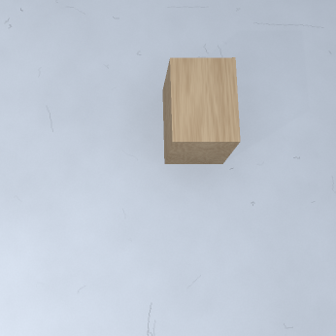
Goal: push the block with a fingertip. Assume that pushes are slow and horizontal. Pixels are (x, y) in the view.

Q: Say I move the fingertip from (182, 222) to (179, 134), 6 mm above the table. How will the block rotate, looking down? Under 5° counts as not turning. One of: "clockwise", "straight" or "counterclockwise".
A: clockwise
